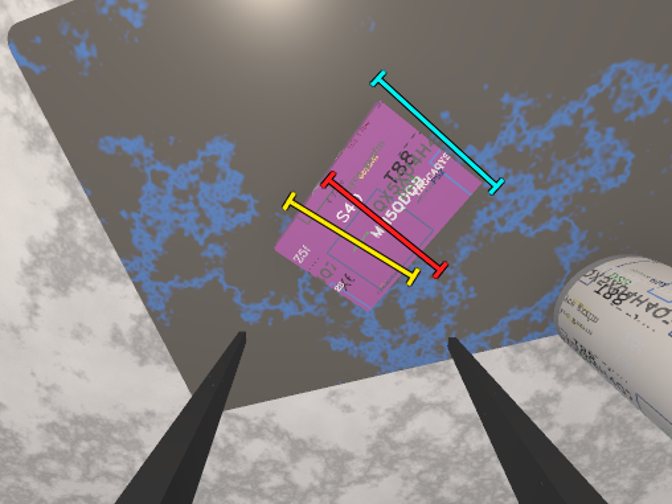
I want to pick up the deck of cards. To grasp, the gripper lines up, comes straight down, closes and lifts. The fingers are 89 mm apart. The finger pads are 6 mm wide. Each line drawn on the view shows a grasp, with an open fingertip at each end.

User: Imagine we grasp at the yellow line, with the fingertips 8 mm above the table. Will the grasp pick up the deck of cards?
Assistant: Yes
